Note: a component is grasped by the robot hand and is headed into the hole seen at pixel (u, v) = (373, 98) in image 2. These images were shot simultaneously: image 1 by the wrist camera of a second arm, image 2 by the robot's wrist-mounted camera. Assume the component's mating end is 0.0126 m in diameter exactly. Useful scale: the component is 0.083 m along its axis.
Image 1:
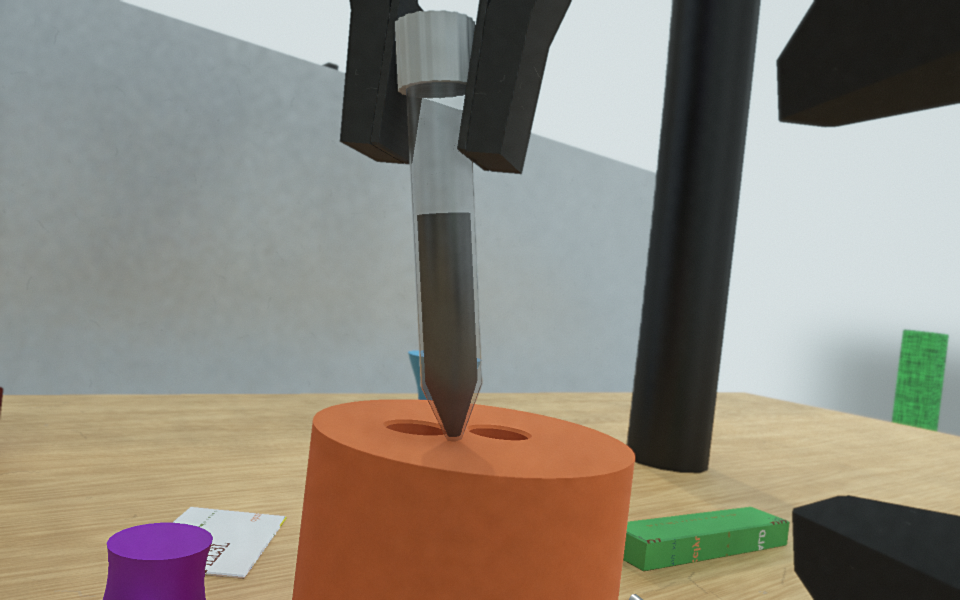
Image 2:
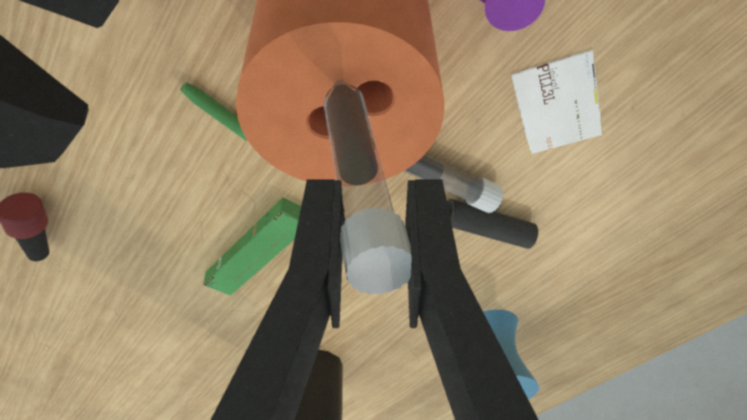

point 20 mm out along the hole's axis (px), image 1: (427, 336)
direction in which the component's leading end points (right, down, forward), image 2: [-0.15, -0.65, 0.74]
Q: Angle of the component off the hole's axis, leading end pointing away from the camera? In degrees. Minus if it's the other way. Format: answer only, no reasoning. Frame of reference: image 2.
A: +6.6
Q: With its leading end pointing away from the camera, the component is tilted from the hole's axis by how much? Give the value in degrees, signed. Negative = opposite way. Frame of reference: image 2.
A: +6.6
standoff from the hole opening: 0.4 mm
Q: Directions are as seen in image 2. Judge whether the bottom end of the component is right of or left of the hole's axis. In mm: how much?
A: left, 11.0 mm
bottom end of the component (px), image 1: (454, 439)
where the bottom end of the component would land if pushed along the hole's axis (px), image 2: (339, 83)
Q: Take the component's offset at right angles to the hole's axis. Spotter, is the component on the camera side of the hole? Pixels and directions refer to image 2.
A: Yes
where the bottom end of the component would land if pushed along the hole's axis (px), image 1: (454, 441)
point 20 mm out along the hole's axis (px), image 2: (374, 138)
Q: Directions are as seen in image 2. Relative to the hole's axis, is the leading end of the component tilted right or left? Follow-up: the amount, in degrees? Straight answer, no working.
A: left, 7.4°
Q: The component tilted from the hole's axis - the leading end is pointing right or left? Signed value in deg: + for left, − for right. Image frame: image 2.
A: +7.4
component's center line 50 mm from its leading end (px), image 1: (442, 193)
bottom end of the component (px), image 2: (339, 84)
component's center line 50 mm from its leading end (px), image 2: (360, 179)
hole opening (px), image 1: (417, 427)
